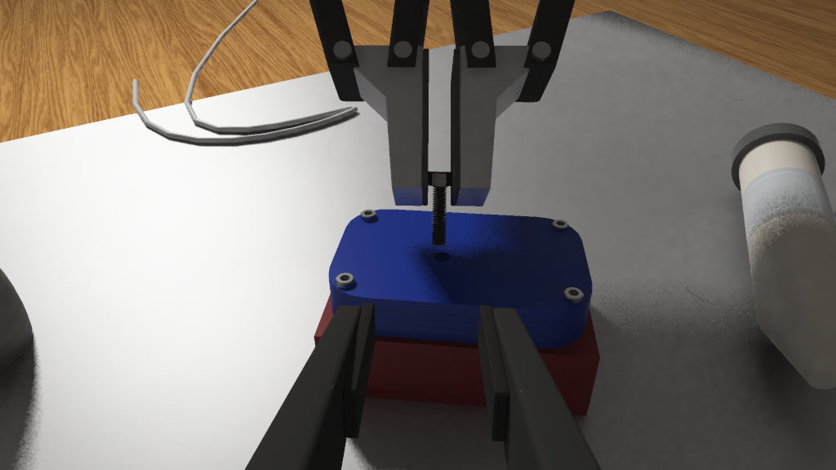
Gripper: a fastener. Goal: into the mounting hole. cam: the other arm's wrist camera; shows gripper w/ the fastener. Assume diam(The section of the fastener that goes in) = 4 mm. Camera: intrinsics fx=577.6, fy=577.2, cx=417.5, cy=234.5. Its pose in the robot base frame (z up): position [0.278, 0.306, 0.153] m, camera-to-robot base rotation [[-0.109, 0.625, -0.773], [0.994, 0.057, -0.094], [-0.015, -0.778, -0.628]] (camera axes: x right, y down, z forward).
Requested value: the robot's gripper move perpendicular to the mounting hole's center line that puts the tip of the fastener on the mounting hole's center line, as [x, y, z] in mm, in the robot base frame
[0.4, 1.1, 0.0]
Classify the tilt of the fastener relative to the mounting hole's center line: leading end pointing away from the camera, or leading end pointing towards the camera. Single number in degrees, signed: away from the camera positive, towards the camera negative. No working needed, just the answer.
-24.4
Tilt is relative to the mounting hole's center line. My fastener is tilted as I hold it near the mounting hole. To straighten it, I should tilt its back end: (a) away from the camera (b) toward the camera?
b
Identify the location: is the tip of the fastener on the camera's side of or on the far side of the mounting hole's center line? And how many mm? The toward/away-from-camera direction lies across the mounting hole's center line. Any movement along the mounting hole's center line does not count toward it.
0.5 mm to the far side
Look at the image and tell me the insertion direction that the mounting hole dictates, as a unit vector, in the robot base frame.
[0.11, 0.00, -0.99]
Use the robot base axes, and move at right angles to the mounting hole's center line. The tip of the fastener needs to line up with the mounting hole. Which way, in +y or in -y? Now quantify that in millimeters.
1.1 mm +y
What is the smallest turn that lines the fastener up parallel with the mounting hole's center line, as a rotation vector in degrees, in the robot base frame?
[-2, 24, 0]
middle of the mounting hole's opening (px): [442, 256]
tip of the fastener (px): [438, 244]
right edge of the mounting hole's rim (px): [450, 257]
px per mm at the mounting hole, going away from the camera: 2.1
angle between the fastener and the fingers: 18.7°
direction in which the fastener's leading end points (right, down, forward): [-0.02, 0.99, 0.14]
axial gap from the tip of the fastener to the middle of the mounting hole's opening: 3.5 mm
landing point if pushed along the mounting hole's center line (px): [438, 255]
